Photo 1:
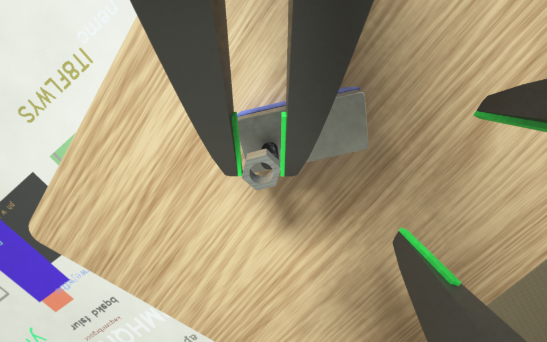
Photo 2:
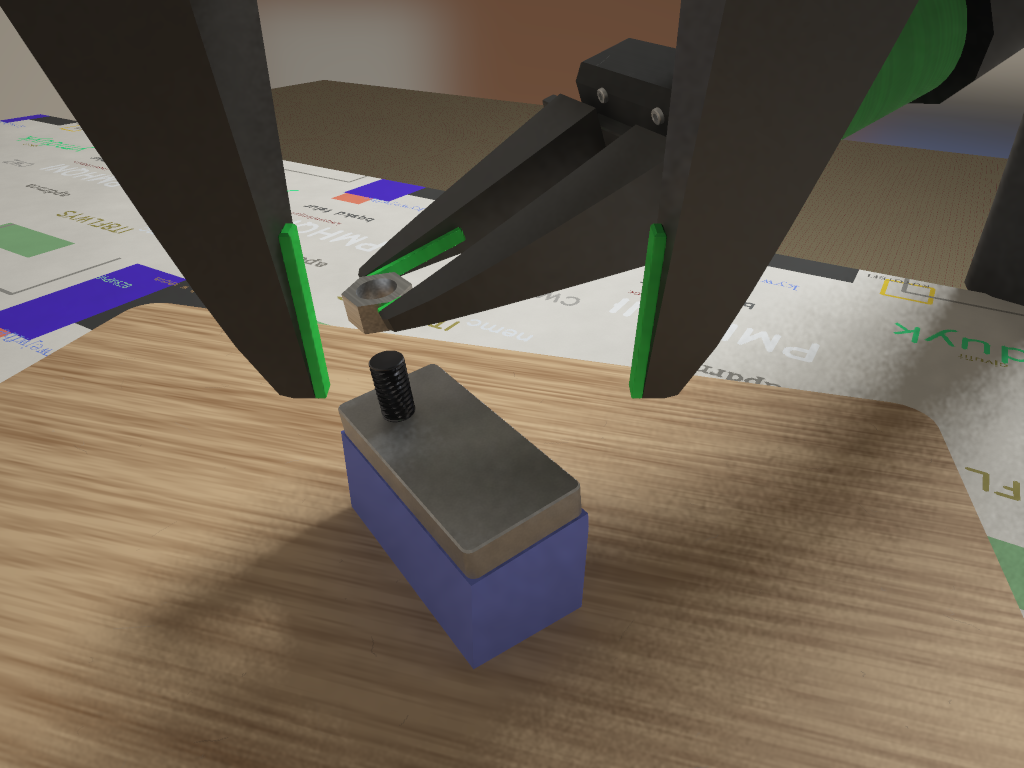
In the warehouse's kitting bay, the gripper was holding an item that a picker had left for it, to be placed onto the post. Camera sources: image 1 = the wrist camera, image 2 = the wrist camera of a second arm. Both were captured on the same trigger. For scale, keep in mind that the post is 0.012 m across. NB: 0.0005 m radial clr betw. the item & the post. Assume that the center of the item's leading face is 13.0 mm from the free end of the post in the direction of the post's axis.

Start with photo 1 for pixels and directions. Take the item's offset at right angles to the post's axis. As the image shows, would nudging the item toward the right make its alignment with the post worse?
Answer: No
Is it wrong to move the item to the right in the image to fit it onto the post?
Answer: No
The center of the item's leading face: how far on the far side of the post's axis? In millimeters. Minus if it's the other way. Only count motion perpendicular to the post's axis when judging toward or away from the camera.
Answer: -3
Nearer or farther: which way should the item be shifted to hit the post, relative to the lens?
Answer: Farther
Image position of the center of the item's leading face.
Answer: (261,165)
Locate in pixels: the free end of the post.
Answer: (269,161)
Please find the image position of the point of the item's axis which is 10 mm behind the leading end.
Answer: (261,173)
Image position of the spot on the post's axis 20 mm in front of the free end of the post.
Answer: (269,175)
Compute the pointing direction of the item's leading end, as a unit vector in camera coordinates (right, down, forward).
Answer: [-0.04, -0.43, 0.90]
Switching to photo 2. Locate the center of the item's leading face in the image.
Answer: (383,316)
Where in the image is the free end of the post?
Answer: (386,359)
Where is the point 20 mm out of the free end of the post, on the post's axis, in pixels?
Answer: (373,306)
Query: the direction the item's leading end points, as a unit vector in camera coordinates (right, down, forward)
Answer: [0.10, 0.79, 0.60]
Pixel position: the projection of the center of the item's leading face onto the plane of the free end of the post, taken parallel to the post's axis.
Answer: (391,350)
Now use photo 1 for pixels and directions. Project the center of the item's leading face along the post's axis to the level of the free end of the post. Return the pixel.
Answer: (262,157)
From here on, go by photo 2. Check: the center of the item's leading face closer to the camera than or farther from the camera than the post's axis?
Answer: Farther
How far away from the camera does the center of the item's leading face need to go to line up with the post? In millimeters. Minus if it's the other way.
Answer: -5
